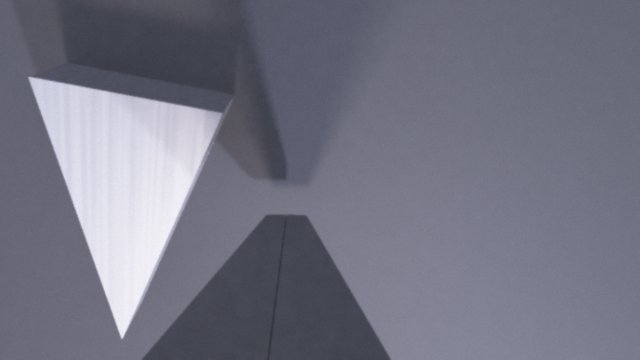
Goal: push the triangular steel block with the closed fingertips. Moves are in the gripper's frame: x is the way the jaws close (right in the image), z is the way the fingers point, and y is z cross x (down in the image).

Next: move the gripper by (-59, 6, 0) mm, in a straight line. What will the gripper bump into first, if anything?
The triangular steel block
